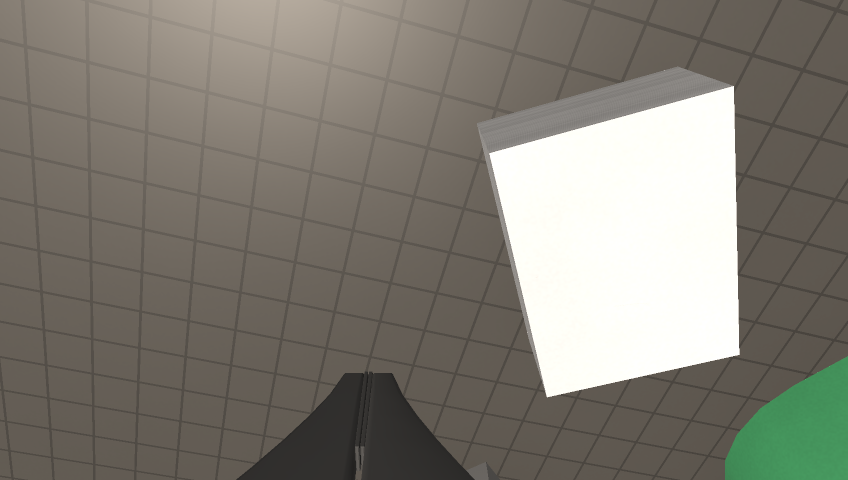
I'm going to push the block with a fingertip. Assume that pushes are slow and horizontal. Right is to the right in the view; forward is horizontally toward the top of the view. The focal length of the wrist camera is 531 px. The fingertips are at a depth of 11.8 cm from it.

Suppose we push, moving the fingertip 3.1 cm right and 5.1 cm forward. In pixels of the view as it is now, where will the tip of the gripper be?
[530, 161]

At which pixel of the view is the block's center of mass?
[609, 239]

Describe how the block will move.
It slides, and turns clockwise by about 25° (seen from above).

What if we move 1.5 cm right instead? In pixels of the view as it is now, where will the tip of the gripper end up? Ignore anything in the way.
[436, 381]

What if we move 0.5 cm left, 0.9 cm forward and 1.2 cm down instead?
[350, 318]
